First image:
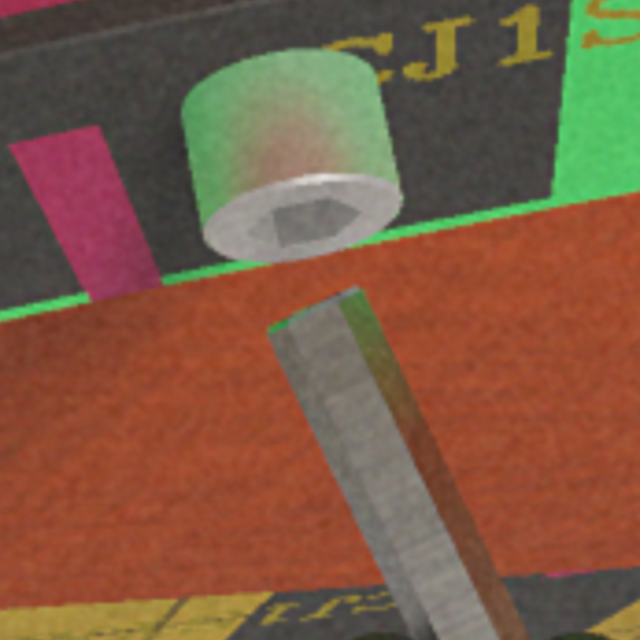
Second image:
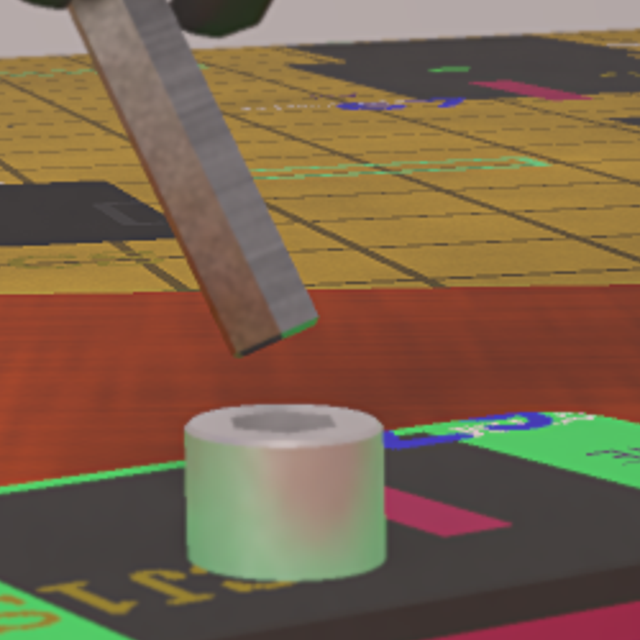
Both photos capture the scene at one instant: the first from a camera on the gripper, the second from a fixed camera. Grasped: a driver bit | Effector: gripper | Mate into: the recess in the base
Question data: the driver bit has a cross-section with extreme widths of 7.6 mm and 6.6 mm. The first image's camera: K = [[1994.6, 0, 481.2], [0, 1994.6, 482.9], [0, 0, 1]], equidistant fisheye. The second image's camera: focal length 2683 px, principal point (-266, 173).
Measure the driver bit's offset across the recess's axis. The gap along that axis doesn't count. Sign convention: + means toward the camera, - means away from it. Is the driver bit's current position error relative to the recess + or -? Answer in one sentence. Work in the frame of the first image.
The error is -.

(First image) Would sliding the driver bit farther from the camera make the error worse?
Yes

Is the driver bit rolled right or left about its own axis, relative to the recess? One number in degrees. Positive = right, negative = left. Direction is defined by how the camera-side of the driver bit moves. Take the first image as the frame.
-5

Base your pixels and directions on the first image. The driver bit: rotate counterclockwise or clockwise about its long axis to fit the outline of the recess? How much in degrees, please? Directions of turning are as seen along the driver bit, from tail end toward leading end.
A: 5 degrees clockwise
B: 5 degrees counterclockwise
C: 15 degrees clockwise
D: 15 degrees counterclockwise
A

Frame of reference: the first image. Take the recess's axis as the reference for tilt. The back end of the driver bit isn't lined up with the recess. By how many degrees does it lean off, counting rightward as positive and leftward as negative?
+14°

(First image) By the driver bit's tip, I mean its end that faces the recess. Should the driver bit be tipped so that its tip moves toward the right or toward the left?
Its tip should move toward the right.

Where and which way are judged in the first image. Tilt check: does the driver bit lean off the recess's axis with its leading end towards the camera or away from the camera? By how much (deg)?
22 degrees towards

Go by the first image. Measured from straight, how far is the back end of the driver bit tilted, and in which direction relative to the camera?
22°, away from the camera

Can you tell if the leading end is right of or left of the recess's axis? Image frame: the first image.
Left

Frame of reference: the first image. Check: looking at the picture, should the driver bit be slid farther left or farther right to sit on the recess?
Farther right

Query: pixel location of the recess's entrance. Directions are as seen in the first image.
(304, 223)

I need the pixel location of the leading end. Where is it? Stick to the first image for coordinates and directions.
(311, 305)

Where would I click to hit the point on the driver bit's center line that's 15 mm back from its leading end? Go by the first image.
(402, 495)

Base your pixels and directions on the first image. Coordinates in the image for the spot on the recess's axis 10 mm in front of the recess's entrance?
(330, 353)

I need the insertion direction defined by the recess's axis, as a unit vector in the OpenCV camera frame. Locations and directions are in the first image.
[-0.21, -0.95, 0.24]

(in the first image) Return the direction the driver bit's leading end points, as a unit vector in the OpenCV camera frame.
[-0.42, -0.89, -0.15]

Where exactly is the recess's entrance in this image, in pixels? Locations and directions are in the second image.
(282, 421)

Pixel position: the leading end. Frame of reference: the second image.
(277, 341)

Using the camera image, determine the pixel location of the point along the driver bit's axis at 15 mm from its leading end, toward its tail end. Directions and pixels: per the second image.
(190, 159)

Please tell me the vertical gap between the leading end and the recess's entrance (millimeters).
5.8

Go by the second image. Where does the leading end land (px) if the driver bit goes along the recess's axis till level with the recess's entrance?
(279, 417)

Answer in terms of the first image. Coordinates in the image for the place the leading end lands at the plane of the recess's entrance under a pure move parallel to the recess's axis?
(297, 232)

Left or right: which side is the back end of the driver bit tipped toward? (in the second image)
Left

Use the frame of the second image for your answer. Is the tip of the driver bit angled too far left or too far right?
Too far right
